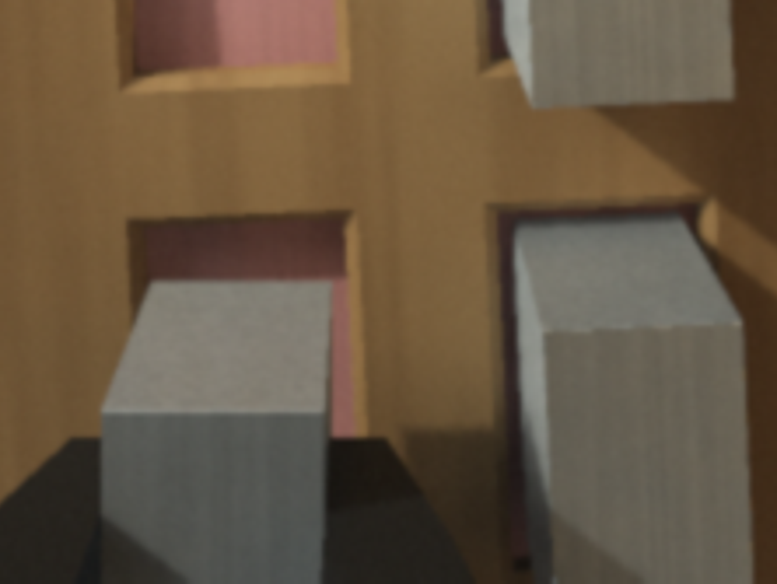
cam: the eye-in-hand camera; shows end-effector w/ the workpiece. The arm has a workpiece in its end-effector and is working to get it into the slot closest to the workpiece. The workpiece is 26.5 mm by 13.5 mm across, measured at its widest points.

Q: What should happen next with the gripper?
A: Roll the workpiece 3° counterclockwise, as seen from its back end. Then slide it straight in.
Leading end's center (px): [242, 458]
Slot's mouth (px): [250, 408]
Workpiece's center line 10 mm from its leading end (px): [230, 525]
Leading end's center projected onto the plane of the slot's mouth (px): [250, 408]
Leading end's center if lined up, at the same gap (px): [242, 458]
